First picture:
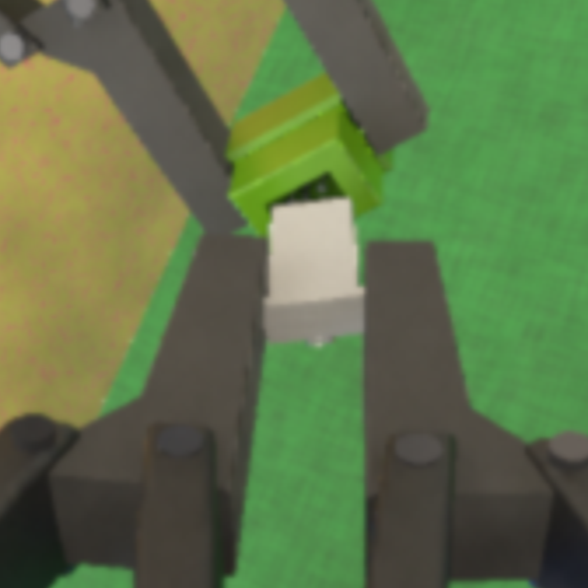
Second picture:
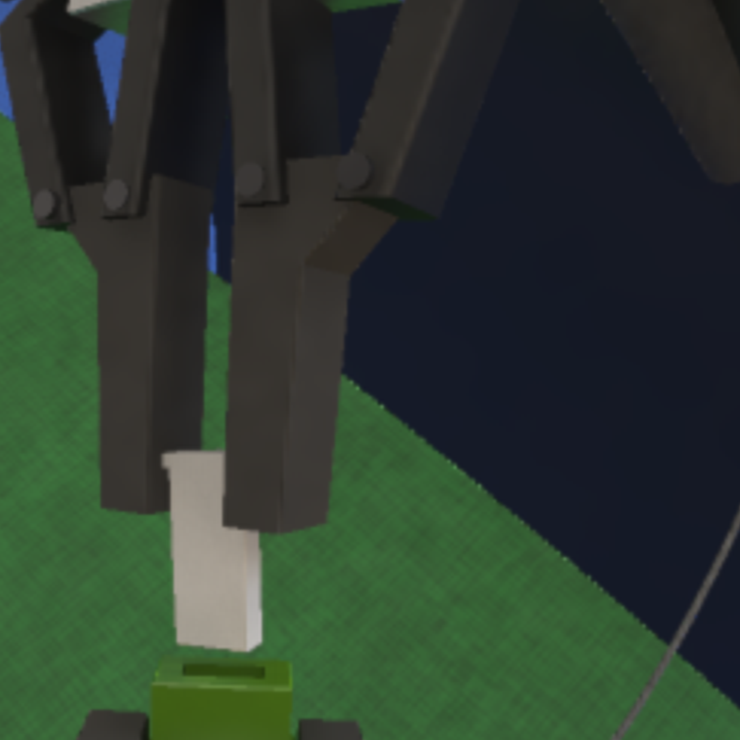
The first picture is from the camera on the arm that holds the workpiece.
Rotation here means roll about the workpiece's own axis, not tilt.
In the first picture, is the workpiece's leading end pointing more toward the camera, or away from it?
Away
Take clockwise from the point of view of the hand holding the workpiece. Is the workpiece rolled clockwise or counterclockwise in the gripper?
Counterclockwise
